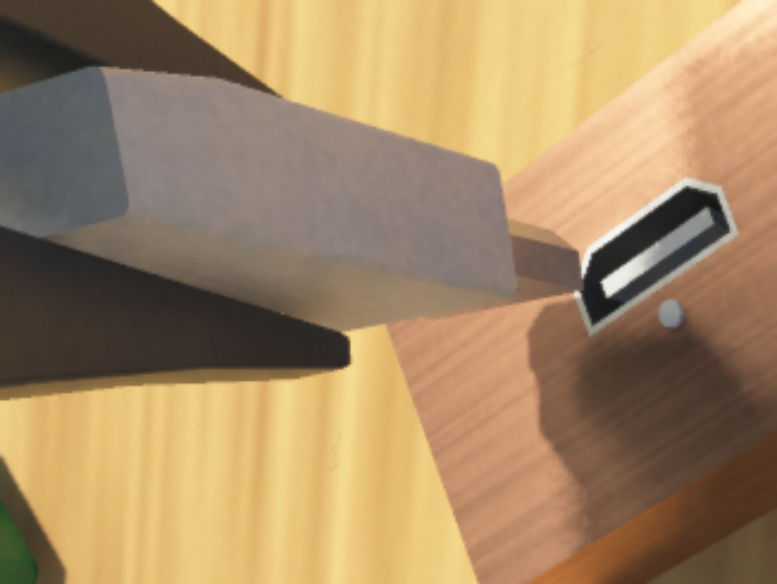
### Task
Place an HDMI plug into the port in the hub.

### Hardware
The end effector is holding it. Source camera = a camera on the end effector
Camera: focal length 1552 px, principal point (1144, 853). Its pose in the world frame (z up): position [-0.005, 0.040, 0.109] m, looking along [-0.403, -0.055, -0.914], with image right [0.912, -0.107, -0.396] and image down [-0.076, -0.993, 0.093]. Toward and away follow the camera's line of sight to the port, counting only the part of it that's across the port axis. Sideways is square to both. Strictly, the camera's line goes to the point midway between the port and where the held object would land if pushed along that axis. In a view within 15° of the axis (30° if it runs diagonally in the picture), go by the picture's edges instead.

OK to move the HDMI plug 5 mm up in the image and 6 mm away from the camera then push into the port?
No. That move goes the wrong way. Tilt the HDMI plug's back end 3.8° up in the image and 5.1° away from the camera, pivoting on its tip. Turn it 19.0° counterclockwise, as seen from its back end. Move the HDMI plug 5 mm up in the image and 6 mm toward the camera. Then push it straight in.
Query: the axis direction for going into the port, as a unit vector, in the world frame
[0.00, 0.00, -1.00]
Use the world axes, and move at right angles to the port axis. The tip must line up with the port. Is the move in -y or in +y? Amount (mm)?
+y, 2 mm
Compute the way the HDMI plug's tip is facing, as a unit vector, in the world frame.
[-0.05, 0.10, -0.99]
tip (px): (504, 274)
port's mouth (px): (649, 250)
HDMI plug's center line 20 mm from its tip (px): (270, 223)
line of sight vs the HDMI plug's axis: 41.9°
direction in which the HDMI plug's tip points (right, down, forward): [0.34, -0.19, 0.92]
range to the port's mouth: 13.1 cm
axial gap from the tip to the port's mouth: 7 mm
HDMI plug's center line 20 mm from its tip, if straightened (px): (253, 193)
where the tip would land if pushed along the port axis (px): (575, 296)
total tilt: 6.3°
